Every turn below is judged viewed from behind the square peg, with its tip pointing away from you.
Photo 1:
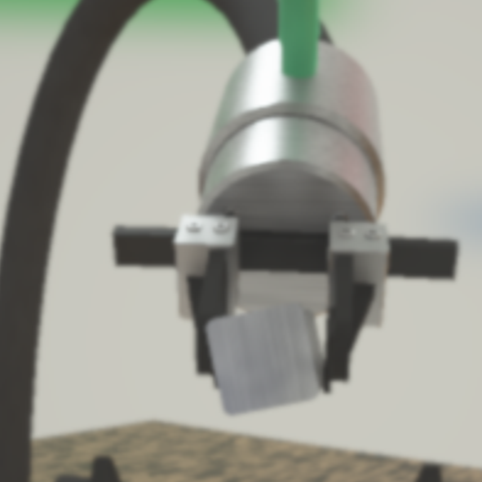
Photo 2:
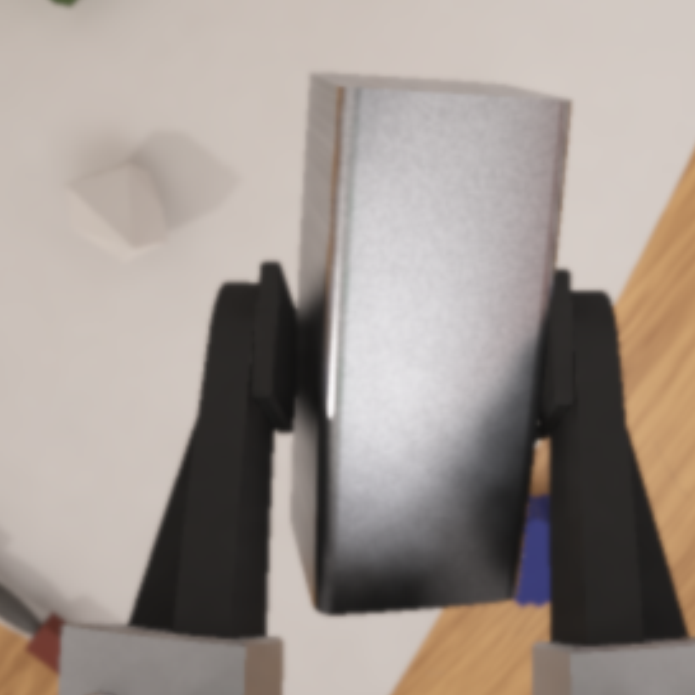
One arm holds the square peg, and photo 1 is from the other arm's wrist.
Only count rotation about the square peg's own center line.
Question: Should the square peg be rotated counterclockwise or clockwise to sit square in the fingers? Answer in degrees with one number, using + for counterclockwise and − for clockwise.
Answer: +14
